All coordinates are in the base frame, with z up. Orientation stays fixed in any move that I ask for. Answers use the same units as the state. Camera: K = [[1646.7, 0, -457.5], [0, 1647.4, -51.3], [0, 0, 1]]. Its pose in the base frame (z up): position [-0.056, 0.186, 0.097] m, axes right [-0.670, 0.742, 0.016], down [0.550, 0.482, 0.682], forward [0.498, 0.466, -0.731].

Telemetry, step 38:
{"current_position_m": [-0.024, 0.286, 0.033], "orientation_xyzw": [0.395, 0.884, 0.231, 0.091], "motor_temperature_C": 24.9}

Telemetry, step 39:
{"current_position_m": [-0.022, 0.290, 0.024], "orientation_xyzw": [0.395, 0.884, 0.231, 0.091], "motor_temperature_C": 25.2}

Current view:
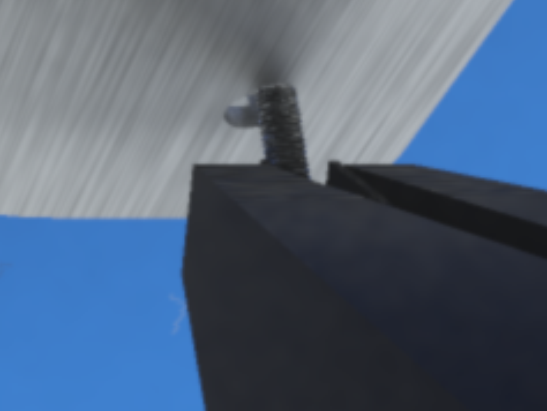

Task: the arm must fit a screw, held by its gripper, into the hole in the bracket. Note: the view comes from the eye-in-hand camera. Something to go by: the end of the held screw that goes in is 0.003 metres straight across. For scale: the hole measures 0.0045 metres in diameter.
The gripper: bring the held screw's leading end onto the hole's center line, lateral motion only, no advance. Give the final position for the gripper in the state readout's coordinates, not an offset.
[-0.019, 0.292, 0.024]
